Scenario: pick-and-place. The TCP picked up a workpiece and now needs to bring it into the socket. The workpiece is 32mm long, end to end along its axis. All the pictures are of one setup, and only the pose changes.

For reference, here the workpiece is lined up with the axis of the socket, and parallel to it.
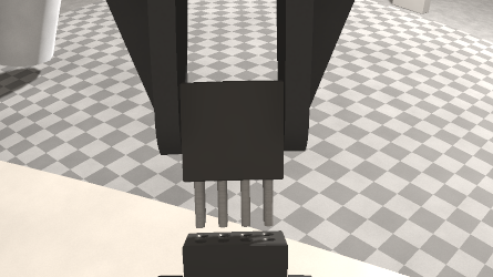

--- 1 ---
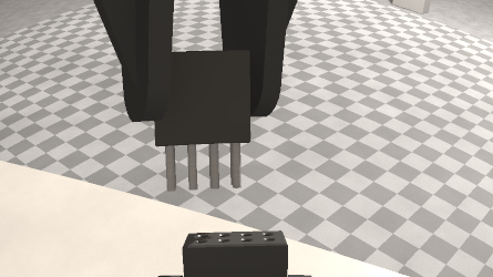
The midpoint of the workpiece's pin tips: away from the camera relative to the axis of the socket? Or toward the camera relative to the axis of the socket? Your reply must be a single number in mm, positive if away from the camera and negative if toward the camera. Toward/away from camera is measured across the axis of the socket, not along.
7.0
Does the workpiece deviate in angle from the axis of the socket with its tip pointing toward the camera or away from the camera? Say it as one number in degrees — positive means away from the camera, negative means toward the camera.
0
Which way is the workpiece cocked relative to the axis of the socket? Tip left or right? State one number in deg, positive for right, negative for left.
0

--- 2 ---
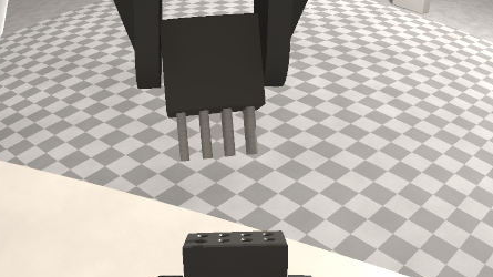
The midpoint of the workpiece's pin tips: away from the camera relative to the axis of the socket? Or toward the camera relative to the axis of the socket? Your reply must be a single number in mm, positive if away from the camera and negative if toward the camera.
2.3
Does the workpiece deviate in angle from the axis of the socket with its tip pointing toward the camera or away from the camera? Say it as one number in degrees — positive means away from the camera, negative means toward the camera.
-5
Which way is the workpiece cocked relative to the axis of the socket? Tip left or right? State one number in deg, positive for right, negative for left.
4

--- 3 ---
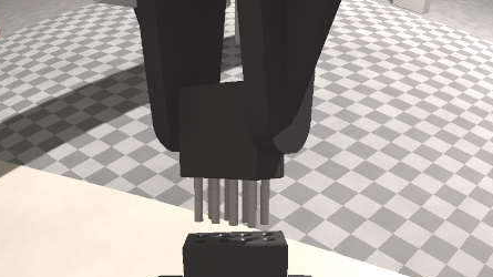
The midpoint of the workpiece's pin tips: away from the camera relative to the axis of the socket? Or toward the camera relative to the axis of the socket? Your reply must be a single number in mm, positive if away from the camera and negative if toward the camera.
2.4
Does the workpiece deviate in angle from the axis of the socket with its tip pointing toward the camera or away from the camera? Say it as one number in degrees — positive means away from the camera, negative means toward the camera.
-3
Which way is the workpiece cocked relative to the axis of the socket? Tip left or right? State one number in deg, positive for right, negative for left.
-1

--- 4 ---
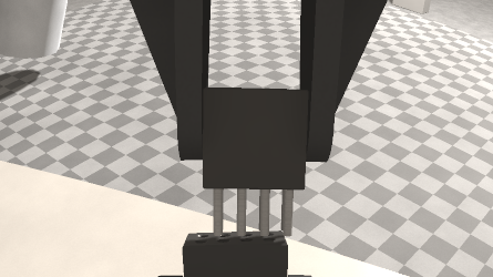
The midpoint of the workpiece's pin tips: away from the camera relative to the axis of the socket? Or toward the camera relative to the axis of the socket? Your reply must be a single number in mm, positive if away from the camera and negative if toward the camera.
-1.7
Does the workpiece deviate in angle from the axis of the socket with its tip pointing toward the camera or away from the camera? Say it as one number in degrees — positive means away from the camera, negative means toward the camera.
0
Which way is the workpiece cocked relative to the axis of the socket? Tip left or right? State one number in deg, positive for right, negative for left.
-2

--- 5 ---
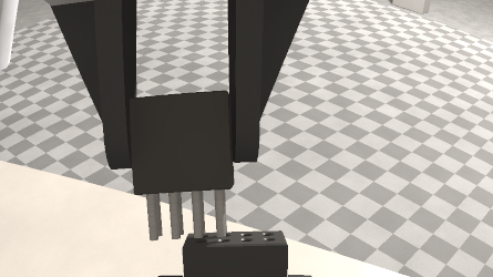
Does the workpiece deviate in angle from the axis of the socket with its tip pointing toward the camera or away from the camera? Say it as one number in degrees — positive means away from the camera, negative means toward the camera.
-3
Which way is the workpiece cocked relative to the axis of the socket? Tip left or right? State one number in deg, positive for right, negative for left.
1

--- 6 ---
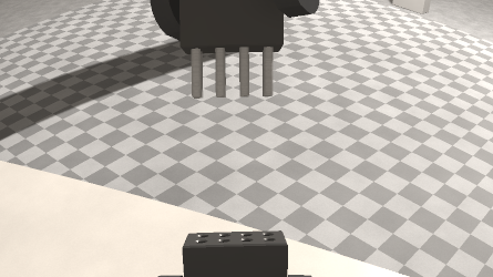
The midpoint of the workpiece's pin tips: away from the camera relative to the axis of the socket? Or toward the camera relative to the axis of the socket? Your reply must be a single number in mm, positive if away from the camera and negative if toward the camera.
0.0
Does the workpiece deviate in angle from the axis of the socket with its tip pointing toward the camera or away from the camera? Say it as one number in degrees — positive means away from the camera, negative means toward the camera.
0
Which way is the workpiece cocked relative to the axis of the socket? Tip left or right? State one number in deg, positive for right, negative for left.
0

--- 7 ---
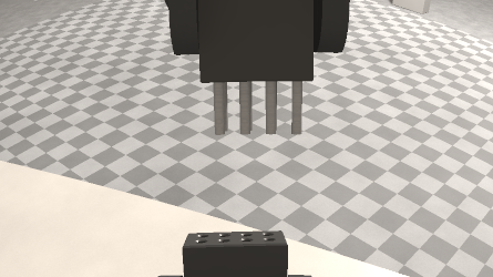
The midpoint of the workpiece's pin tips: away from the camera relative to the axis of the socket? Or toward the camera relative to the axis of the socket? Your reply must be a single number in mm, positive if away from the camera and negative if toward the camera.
-8.3
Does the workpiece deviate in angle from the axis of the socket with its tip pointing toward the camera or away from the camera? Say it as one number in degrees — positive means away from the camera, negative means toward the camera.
6
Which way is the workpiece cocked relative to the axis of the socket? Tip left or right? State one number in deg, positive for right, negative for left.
0
